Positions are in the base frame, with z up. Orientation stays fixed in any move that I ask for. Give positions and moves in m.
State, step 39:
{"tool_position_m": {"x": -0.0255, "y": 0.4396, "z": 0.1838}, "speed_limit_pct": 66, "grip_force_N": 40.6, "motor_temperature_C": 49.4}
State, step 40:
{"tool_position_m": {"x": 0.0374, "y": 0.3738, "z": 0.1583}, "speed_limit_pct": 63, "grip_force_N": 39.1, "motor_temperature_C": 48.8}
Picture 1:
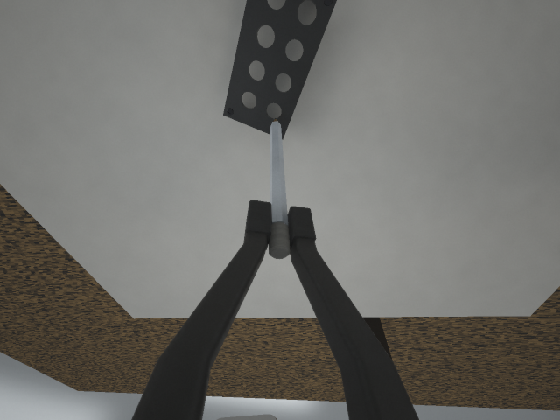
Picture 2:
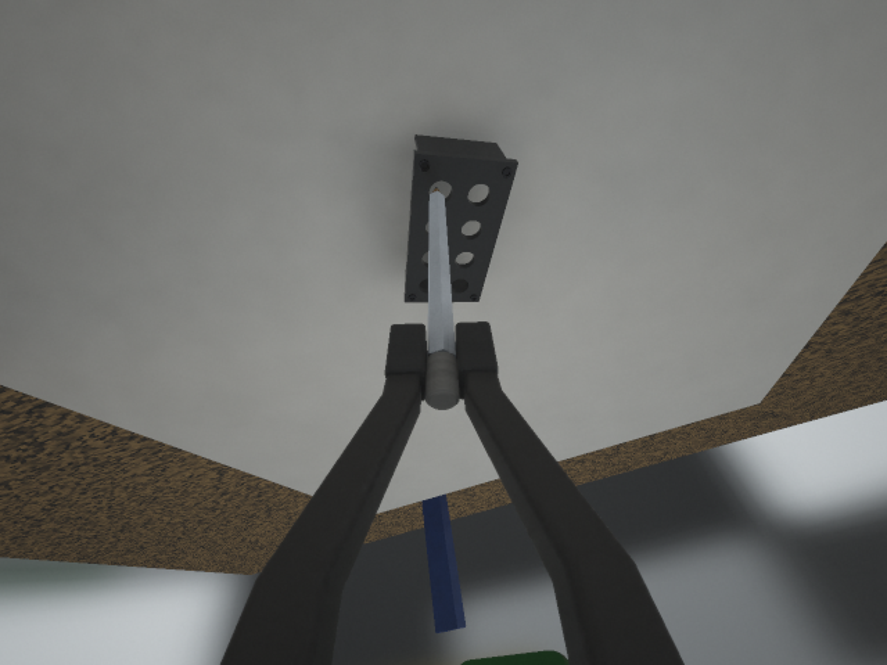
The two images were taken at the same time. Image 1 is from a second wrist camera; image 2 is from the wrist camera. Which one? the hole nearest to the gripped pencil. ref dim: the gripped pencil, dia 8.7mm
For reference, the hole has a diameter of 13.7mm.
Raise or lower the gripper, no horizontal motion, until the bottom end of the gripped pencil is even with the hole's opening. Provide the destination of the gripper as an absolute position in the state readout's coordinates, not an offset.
{"x": 0.0374, "y": 0.3738, "z": 0.1549}
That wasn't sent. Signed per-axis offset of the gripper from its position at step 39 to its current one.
{"x": 0.0629, "y": -0.0658, "z": -0.0255}
